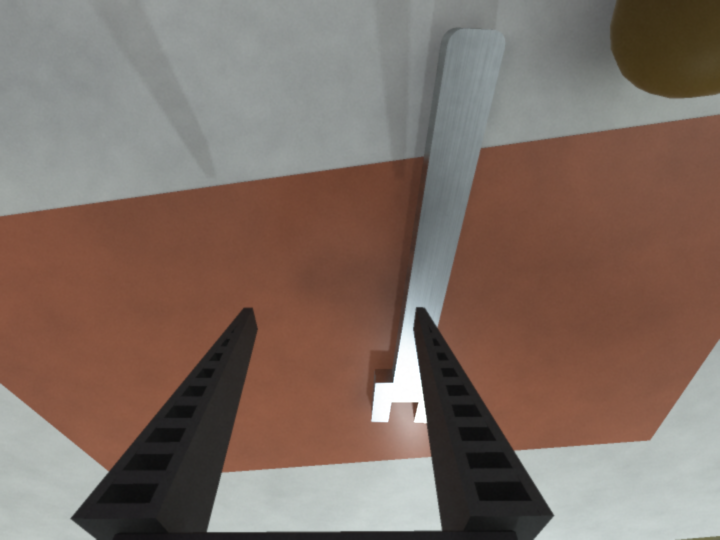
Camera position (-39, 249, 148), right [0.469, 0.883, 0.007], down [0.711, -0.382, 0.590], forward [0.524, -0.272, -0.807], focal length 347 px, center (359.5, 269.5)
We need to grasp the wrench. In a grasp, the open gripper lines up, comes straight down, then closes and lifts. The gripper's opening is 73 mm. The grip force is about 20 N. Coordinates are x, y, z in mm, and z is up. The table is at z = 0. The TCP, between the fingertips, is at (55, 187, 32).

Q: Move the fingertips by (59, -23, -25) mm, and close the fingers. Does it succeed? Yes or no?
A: No

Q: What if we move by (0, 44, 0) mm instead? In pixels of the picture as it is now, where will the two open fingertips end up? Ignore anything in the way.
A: (339, 282) and (510, 282)
